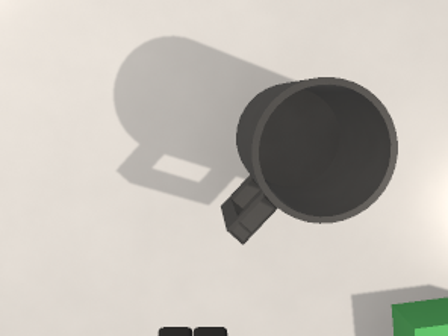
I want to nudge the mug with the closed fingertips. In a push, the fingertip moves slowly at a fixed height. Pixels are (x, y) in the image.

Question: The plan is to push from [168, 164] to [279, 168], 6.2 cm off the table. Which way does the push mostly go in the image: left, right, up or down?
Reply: right

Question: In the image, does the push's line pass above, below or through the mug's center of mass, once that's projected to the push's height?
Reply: Below it

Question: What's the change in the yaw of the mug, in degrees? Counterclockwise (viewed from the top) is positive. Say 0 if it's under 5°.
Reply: 18
